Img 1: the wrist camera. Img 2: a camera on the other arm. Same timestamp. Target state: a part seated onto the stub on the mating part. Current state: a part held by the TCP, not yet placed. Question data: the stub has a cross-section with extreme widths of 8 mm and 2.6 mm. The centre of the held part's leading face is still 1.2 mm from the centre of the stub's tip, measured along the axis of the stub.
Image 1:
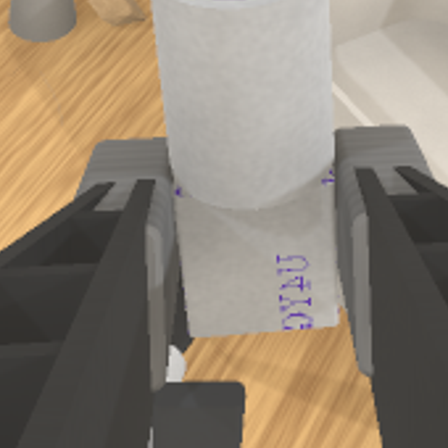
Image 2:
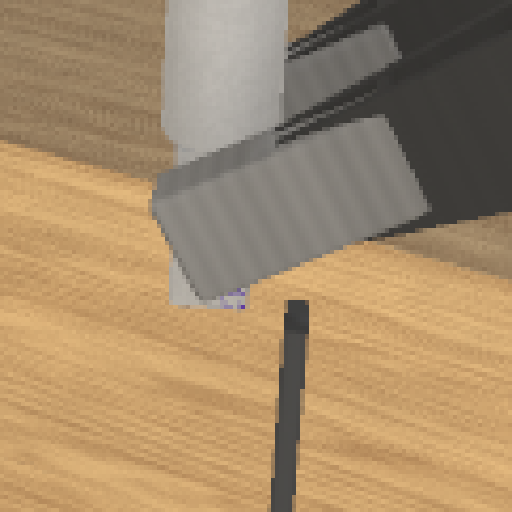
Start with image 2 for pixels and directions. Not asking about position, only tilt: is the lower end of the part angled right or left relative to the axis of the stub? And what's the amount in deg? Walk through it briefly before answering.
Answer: Lower end at (212, 275)
30 mm back along its center line: (226, 15)
If it were straight, that would be at (230, 3)
The difference has a component of 2.0 px left
At about 9.87 px/mm, that's 2.0 / 9.87 = 0.2 mm
Its rear end leans asin(0.2 / 30) = 0° that way
Final answer: 0 degrees
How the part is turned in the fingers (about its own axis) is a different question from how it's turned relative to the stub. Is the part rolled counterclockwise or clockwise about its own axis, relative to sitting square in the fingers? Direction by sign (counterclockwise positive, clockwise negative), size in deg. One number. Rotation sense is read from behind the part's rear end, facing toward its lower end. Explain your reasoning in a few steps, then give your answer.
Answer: Across its lower end, its midline runs from (174, 273) to (250, 278)
Square in the fingers, that would run from (174, 273) to (250, 278)
So it's rolled about 0°
Final answer: 0
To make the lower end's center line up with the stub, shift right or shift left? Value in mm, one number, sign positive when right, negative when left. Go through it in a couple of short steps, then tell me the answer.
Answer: Lower end at (212, 275), stub at (296, 316)
Gap along the axis ≈ 1.2 mm
Pushed straight on, it lands at (211, 286)
Its miss has a component of 87.1 px left
Scale that way ≈ 9.56 px/mm
Offset = 87.1 / 9.56 = 9.1 mm
Final answer: 9.1
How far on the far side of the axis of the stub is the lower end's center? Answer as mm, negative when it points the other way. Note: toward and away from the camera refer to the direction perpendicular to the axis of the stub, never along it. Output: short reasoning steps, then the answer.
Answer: Image 2: lower end at (212, 275), stub at (296, 316)
Image 1: lower end at (263, 298), stub at (199, 393)
Let g be the gap along the axis, d the offset away from image 2's camera, and s the offset to the right in image 2
s ≈ -9.1 mm
In image 2 it looks 3.5 mm out along the axis: 0.91 g + 0.42 d + 0.01 s = 3.5
In image 1 it looks 5.3 mm across the axis (right is positive): 1.0 d + 0.06 s = 5.3
Solving: g = 1.2 mm, d = 5.8 mm
Final answer: 5.8
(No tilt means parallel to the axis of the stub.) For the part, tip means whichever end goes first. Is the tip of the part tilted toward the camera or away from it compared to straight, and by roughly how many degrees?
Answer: Away from the camera, 7°
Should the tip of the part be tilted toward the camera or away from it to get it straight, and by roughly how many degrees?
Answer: Toward the camera, 7°
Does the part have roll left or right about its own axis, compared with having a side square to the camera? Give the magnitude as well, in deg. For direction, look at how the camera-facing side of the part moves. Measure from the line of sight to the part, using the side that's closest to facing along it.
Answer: 3 degrees left
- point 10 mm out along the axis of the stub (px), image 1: (204, 315)
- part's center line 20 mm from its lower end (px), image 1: (251, 137)
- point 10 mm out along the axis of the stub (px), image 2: (303, 225)
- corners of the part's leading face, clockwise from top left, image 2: (179, 241), (254, 246), (246, 312), (167, 306)
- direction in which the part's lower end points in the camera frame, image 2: [-0.07, 0.93, 0.36]
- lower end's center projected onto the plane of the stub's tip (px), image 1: (262, 307)
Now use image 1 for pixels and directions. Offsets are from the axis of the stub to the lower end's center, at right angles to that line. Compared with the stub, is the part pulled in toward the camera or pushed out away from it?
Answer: Pushed out
